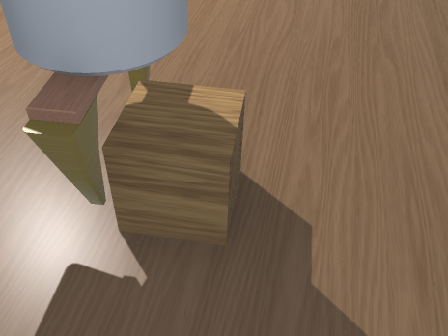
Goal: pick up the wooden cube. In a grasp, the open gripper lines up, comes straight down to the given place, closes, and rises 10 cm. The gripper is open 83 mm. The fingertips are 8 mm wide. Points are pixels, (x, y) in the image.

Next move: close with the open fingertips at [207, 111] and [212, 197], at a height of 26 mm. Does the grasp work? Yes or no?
No
